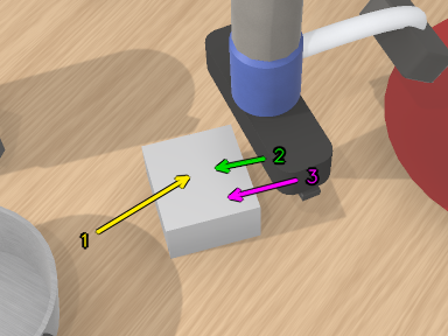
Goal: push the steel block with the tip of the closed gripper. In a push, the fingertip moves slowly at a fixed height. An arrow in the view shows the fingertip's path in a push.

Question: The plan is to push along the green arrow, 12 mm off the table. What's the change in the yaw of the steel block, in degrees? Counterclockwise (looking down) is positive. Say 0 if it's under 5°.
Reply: 13

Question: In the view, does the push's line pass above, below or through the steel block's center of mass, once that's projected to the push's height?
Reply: Above it

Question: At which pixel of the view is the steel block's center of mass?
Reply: [201, 190]

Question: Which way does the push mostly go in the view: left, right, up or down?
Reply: left

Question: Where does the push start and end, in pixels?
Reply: From [263, 158] to [217, 168]
